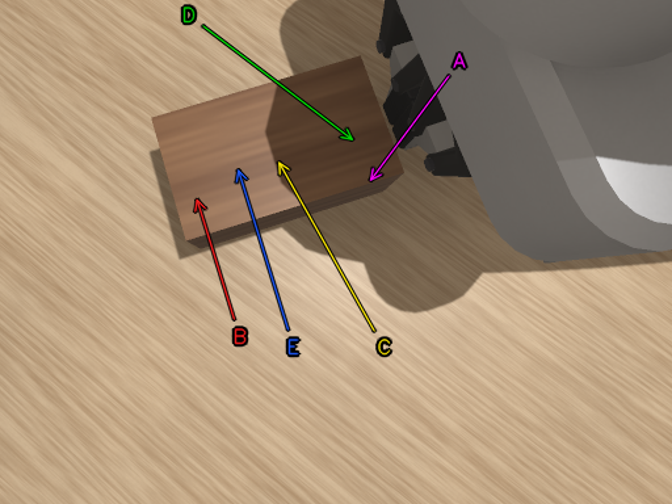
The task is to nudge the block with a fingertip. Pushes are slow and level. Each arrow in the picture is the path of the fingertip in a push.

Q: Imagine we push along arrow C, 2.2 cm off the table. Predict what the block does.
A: It slides along with almost no turn.
